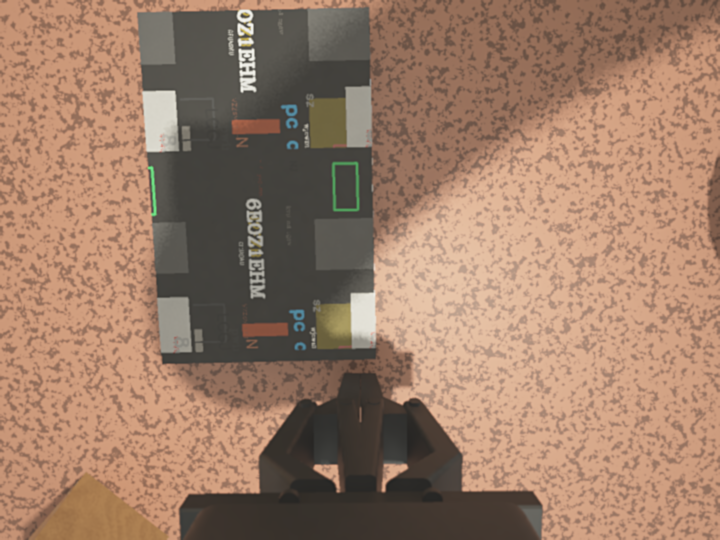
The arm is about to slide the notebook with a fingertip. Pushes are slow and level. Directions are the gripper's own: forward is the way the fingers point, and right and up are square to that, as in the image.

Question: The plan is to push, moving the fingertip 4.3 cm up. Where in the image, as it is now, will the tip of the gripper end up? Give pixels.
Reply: (359, 304)

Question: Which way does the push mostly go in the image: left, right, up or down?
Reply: up

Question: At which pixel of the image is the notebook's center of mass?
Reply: (265, 195)

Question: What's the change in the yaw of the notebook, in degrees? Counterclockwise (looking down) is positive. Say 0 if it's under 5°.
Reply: 9

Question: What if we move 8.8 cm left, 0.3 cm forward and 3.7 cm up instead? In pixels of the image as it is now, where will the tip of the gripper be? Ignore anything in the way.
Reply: (175, 315)
